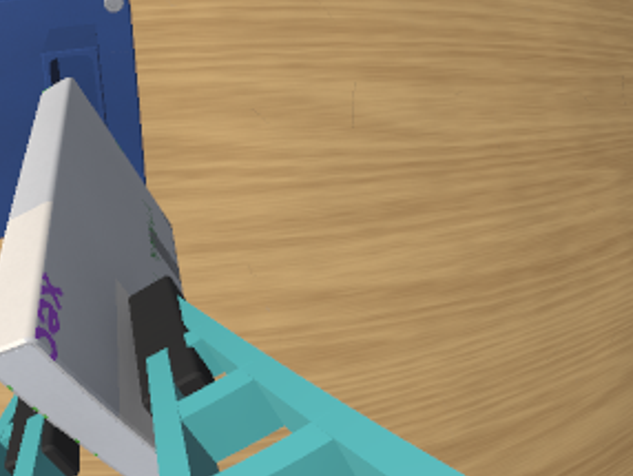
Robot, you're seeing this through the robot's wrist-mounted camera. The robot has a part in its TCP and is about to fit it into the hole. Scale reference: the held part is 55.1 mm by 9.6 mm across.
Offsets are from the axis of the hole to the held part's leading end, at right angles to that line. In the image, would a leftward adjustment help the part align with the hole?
Yes
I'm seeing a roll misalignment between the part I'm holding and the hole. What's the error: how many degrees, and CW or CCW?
25.1° CCW
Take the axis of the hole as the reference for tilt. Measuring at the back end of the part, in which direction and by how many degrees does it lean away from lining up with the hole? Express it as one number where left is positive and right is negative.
+2.1°
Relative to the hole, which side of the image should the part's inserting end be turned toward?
Left
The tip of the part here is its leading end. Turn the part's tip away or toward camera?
away
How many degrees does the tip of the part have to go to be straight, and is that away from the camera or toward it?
5.1°, away from the camera
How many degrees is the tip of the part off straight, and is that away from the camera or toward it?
5.1°, toward the camera
